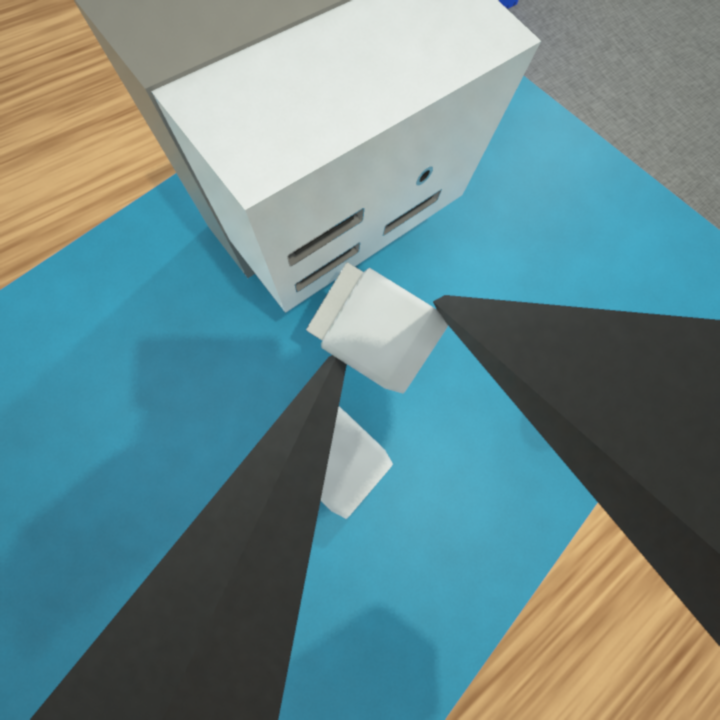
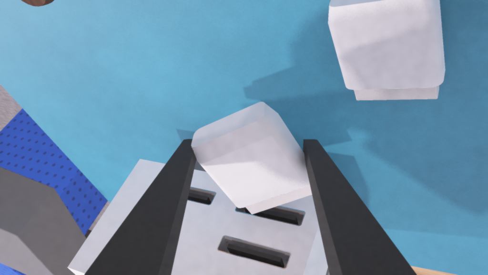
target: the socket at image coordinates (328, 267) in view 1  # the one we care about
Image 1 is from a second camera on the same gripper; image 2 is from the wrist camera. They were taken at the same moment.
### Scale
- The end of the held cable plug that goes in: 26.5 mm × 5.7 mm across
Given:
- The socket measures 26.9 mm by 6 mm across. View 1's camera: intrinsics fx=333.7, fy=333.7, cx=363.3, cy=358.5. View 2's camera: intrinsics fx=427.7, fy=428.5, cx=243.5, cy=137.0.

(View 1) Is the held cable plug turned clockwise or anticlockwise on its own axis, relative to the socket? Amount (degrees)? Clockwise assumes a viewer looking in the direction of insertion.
anticlockwise, 21°
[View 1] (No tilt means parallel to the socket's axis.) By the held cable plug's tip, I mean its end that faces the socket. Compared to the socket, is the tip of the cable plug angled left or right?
Left.
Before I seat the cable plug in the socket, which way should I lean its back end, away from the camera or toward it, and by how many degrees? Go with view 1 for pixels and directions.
Toward the camera, by 6 degrees.
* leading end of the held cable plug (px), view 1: (327, 297)
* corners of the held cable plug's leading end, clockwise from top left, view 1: (346, 261), (349, 265), (310, 330), (305, 330)
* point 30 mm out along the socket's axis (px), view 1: (382, 333)
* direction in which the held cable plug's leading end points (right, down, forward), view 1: [-0.84, -0.54, 0.05]
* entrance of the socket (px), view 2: (269, 211)
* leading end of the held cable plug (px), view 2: (283, 198)
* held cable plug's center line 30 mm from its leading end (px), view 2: (241, 143)
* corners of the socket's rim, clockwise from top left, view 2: (240, 198), (305, 212), (300, 225), (235, 210)
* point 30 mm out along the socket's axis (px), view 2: (253, 162)
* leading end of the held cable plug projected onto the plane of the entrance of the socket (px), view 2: (286, 211)
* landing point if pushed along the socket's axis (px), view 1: (313, 279)
